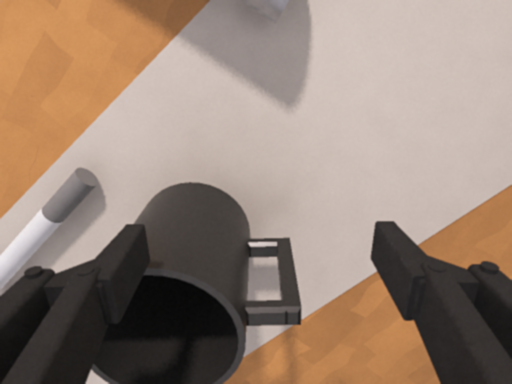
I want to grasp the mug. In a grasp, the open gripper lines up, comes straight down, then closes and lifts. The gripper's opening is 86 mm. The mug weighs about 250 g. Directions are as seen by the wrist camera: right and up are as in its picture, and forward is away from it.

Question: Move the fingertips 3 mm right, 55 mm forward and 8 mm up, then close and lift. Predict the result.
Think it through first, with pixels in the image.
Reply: Open fingertips: [185, 213] and [343, 211]
Their height above the table: 55 mm
Way in: a finger hits the mug at [165, 276].
Answer: A finger hits the mug on the way in.

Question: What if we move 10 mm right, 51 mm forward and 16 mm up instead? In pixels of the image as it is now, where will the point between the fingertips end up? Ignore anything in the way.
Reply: [278, 198]

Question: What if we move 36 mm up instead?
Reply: [259, 147]

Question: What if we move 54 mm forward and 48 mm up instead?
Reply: [258, 139]

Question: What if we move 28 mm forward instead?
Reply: [259, 233]
